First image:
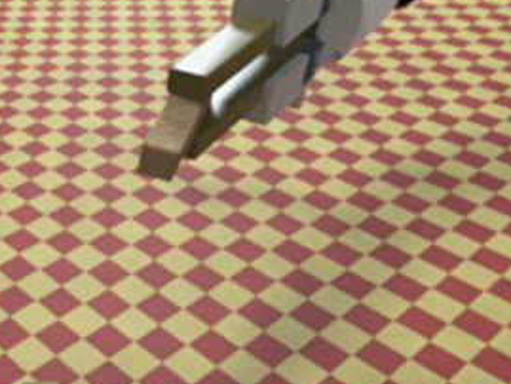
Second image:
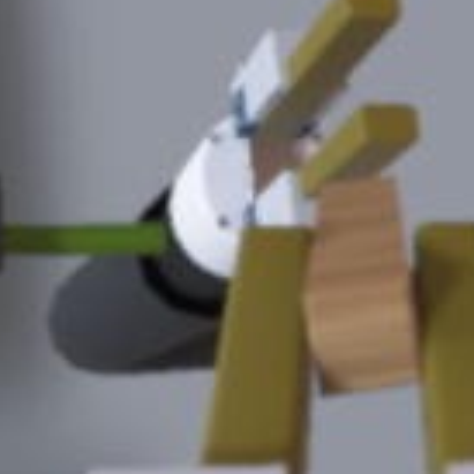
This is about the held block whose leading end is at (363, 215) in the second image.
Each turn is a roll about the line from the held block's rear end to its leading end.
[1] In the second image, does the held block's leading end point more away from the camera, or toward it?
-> away

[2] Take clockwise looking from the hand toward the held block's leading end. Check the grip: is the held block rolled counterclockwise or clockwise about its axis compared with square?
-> counterclockwise

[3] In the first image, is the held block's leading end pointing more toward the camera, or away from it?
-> toward
